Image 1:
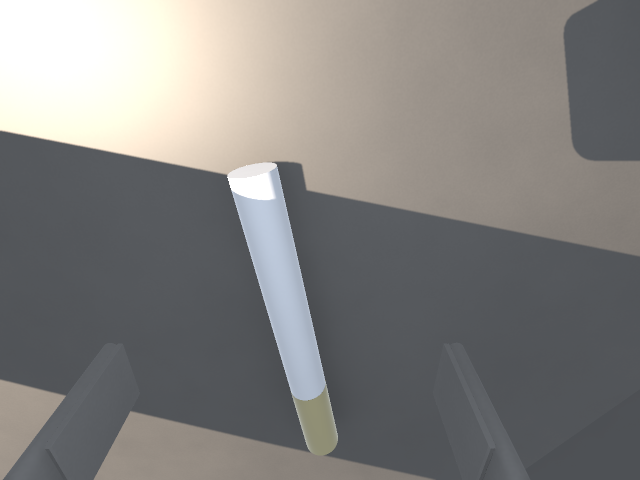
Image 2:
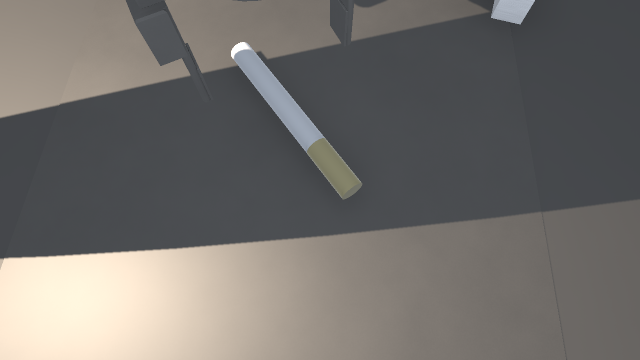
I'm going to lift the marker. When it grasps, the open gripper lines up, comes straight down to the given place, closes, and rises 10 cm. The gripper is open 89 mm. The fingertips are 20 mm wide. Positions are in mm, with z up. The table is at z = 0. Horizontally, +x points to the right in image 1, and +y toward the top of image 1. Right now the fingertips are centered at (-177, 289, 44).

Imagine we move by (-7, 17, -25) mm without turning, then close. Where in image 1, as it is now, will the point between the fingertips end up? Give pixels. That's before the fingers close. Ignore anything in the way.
(269, 272)

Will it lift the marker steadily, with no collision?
No
